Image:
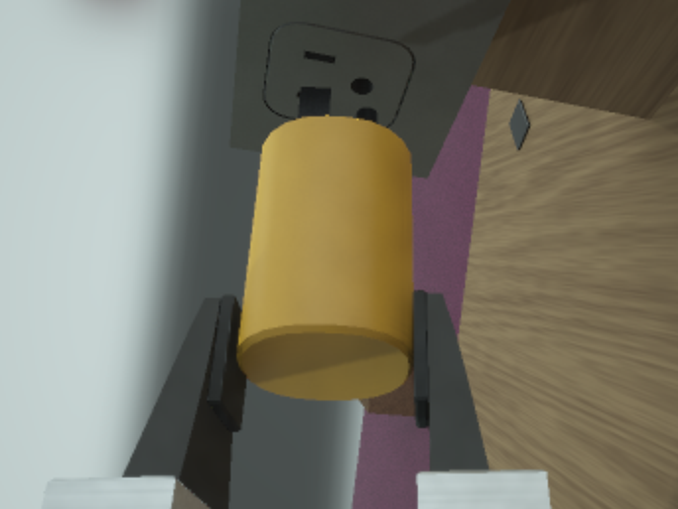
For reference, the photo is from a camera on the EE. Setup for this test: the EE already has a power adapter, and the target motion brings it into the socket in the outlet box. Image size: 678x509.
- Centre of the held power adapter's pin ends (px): (340, 111)
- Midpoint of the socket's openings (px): (337, 81)
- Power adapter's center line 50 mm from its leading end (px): (329, 312)
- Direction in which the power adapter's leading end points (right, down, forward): [-0.01, -0.86, 0.51]
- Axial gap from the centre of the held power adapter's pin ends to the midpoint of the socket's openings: 13.2 mm
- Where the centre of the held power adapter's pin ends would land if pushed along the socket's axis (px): (342, 68)
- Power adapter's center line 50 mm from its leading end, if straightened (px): (331, 315)
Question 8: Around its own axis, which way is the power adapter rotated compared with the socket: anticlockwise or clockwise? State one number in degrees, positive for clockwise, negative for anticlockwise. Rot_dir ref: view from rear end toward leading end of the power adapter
-10
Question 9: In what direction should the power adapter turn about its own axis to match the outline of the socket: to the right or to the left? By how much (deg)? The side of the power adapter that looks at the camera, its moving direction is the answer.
Right, 10°
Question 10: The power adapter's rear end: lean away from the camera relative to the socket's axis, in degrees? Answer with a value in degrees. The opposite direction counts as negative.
-1
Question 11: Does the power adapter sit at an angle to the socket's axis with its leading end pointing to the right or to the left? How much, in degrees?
0°
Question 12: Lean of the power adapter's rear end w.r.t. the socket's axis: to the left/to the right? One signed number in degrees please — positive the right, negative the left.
0
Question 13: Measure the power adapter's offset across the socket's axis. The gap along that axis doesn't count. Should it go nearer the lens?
No
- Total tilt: 1°
